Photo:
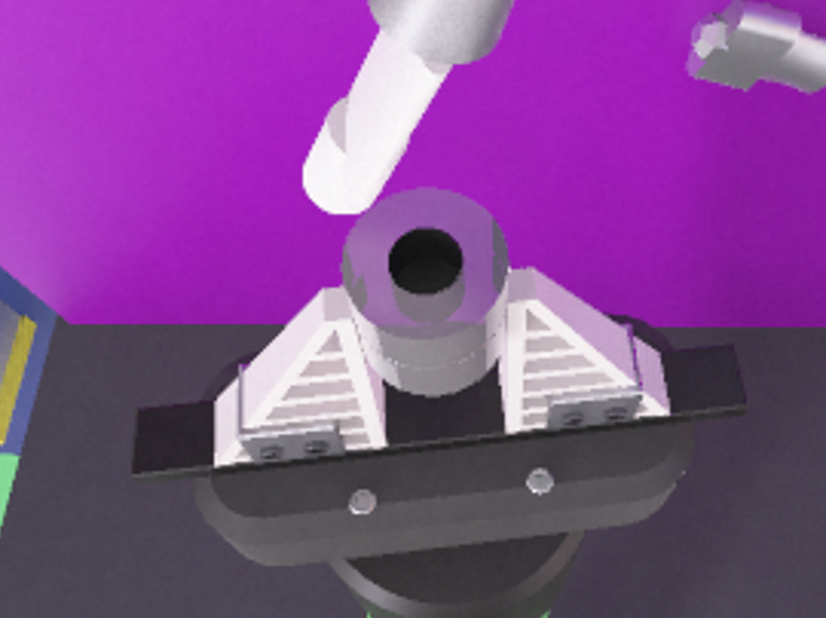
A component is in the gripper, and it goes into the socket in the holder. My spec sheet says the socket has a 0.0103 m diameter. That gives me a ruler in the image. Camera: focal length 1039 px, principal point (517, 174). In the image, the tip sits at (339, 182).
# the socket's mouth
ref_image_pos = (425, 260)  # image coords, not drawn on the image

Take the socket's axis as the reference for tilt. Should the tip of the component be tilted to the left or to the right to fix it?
The tip should be tilted to the right.

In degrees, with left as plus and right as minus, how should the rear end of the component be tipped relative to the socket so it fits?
+22°

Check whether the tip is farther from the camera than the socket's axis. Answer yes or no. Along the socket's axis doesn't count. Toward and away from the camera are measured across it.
yes

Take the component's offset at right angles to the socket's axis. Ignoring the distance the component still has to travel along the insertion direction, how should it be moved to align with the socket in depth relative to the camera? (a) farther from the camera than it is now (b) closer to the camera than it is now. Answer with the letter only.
b

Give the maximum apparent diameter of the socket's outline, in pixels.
75

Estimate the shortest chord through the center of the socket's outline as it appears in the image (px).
67

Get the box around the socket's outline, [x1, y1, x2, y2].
[387, 227, 462, 295]

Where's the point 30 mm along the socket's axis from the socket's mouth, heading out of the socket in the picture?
(411, 146)

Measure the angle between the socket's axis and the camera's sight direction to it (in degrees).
26

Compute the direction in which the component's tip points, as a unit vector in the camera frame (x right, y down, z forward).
[-0.40, 0.50, 0.77]

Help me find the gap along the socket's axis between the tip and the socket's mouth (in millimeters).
12.3

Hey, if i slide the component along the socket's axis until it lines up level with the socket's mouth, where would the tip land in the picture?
(350, 225)

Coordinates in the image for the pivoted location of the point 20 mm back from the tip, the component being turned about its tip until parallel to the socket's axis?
(317, 95)
